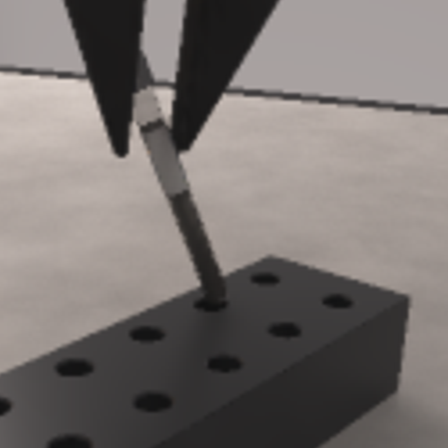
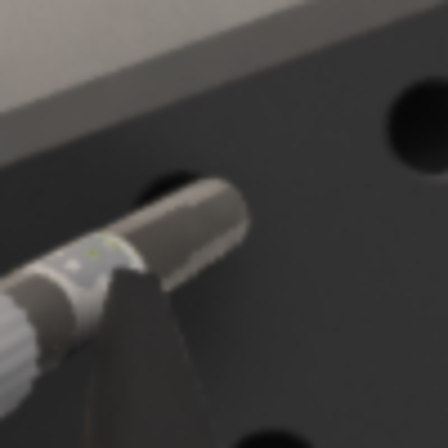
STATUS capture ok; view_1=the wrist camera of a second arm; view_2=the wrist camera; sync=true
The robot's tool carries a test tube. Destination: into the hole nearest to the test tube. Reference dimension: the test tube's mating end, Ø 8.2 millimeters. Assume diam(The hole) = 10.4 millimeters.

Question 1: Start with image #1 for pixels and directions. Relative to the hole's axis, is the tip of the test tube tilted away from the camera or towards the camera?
away

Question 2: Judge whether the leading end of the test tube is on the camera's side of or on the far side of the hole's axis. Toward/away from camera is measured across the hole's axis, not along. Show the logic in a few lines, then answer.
Image #1: tip at (218, 296), hole at (210, 304)
Image #2: tip at (214, 215), hole at (181, 224)
Let g be the gap along the axis, d the offset away from image #1's camera, and s the offset to the right in image #1
s ≈ 2.4 mm
In image #1 it looks 2.5 mm out along the axis: 0.92 g + 0.39 d = 2.5
In image #2 it looks 3.8 mm across the axis (right is positive): 0.78 d + 0.63 s = 3.8
Solving: g = 1.5 mm, d = 2.9 mm
Final answer: far side

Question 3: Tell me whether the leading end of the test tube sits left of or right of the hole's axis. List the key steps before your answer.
Tip at (218, 296), hole at (210, 304)
Gap along the axis ≈ 1.5 mm
Pushed straight in, it lands at (218, 300)
Its miss has a component of 7.4 px right
Scale that way ≈ 3.03 px/mm
Offset = 7.4 / 3.03 = 2.4 mm
Final answer: right

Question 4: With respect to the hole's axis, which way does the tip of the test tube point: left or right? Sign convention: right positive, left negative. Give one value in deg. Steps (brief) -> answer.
Tip at (218, 296)
50 mm back along its center line: (163, 154)
If it were straight, that would be at (219, 138)
The difference has a component of 55.7 px left
At about 3.38 px/mm, that's 55.7 / 3.38 = 16.5 mm
Its back end leans asin(16.5 / 50) = 19° that way, so its tip points right
Final answer: 19
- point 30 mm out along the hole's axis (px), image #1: (210, 213)
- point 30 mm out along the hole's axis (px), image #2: (206, 292)
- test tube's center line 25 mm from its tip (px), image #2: (148, 253)
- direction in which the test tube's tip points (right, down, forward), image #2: [0.28, 0.06, 0.96]
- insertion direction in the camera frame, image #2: [-0.08, 0.01, 1.00]
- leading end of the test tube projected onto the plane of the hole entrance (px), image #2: (213, 212)

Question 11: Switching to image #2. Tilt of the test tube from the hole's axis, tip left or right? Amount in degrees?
21° right

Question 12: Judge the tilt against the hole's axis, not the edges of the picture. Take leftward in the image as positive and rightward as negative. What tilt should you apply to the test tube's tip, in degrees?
21°
